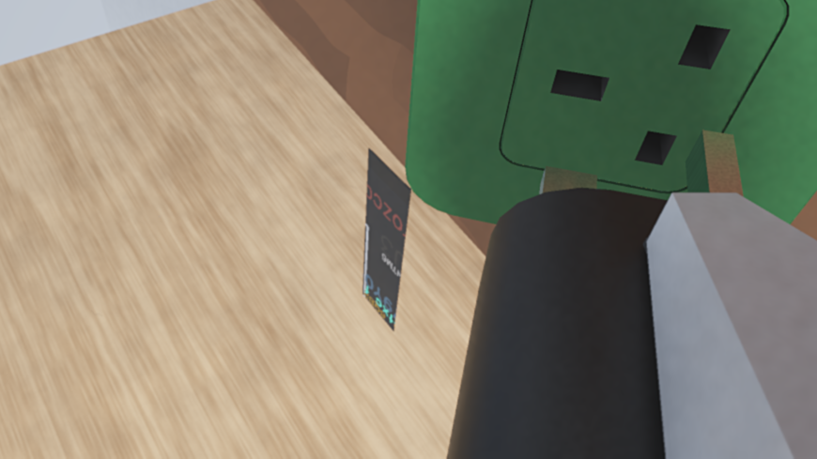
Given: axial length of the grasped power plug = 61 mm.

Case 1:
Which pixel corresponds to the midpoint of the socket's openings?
(621, 92)
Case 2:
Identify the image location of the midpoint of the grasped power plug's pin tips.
(616, 185)
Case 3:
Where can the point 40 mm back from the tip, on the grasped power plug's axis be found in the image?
(612, 425)
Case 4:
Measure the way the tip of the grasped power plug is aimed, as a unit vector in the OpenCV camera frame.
[0.27, -0.73, 0.62]
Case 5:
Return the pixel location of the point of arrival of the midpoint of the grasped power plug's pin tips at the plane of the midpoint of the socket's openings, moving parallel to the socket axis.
(616, 105)
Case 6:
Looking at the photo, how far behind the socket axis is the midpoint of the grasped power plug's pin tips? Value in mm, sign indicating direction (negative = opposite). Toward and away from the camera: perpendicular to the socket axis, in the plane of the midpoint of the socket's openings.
2.8
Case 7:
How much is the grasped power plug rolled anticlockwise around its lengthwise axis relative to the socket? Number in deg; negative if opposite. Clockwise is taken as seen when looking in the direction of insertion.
1
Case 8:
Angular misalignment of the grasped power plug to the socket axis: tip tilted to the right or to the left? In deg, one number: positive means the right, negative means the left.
1
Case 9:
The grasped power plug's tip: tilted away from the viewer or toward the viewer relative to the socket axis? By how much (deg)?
Toward, 3 deg
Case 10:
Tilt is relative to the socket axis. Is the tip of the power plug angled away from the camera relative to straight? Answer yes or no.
no
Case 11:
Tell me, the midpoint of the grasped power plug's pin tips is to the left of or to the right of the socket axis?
Left
